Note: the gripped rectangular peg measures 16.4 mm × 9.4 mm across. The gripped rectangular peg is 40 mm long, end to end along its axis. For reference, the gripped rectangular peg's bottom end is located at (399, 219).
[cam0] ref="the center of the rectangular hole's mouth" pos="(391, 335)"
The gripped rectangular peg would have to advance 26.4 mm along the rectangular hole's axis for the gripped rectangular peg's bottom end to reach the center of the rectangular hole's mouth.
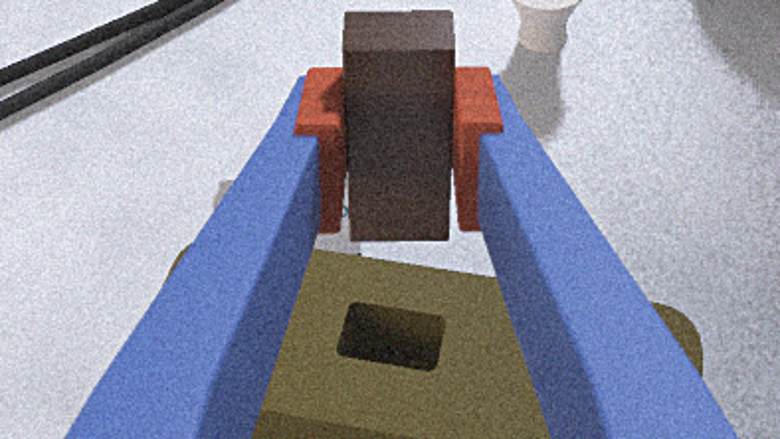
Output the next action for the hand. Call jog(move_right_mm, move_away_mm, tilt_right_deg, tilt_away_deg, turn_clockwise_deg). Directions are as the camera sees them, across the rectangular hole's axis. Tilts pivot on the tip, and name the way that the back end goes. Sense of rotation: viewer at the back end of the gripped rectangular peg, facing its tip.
jog(-2.5, -4.2, -2, -3, 13)
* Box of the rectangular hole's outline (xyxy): [334, 300, 447, 372]
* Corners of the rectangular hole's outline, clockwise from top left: (350, 300), (447, 316), (435, 372), (334, 355)
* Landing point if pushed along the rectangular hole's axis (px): (404, 314)
